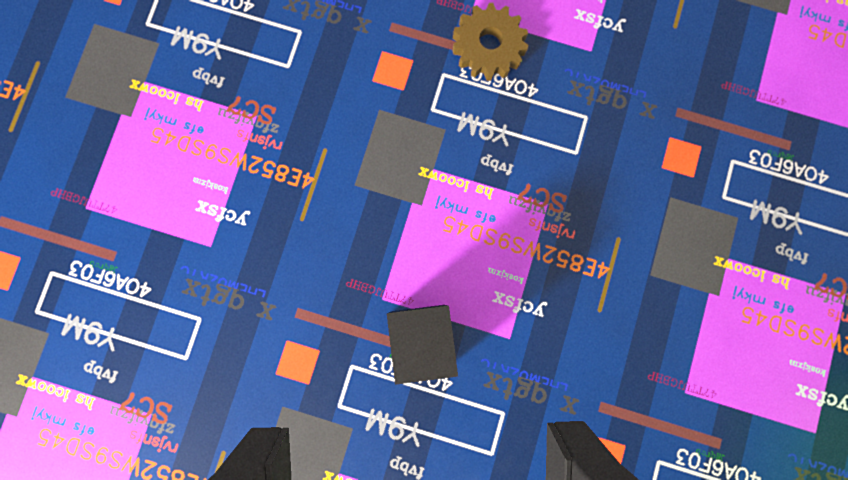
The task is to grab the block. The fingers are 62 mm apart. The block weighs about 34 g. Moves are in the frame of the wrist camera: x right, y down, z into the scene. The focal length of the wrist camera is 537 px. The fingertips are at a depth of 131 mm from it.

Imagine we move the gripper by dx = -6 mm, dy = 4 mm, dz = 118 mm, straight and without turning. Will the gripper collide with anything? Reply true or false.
false

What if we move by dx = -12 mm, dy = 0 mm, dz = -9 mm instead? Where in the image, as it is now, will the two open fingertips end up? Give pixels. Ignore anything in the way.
[228, 476] and [501, 470]

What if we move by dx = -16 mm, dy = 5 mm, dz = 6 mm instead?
[232, 468] and [476, 463]

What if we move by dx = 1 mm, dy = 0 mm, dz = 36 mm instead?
[324, 412] and [524, 408]

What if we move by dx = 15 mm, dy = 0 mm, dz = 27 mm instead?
[363, 422] and [574, 418]

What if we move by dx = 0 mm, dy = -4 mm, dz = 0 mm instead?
[291, 444] and [545, 439]
